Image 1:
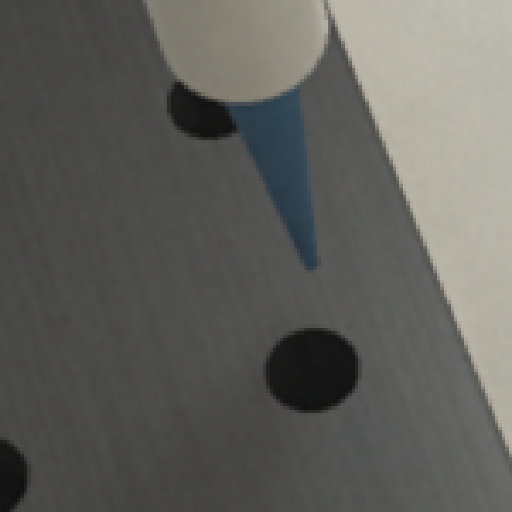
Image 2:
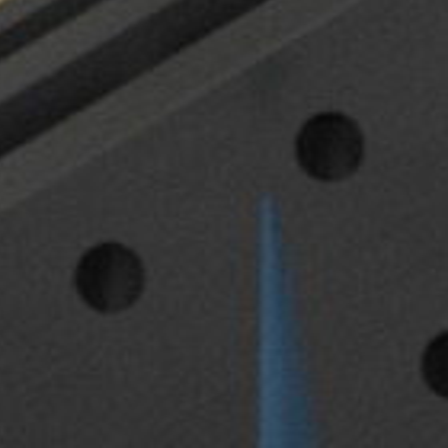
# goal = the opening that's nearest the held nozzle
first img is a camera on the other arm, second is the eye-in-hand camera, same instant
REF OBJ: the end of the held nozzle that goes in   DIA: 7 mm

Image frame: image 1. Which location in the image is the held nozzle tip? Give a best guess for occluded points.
[311, 263]
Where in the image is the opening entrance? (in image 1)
[312, 369]
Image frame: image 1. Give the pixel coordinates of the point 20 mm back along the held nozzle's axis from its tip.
[276, 141]
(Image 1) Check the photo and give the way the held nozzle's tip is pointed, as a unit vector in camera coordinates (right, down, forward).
[-0.01, 0.31, 0.95]
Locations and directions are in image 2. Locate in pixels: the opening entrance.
[329, 146]
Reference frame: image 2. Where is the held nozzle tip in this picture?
[270, 202]
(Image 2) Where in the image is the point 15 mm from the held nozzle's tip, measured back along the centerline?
[280, 351]
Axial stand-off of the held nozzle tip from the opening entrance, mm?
6 mm
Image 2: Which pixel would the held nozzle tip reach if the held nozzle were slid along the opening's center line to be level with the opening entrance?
[268, 155]
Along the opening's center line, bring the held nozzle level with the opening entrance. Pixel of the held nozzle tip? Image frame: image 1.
[319, 296]
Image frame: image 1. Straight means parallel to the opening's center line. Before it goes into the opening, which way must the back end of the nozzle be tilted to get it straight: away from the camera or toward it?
The back end must be tilted 2° away from the camera.
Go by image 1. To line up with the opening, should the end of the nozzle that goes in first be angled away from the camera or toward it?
toward
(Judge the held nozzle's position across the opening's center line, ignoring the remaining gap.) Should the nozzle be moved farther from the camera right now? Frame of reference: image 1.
No
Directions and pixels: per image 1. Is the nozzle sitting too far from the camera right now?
Yes
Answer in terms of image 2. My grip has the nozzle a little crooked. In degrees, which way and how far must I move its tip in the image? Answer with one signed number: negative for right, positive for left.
-2°
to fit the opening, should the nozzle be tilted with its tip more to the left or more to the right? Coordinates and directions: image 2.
right
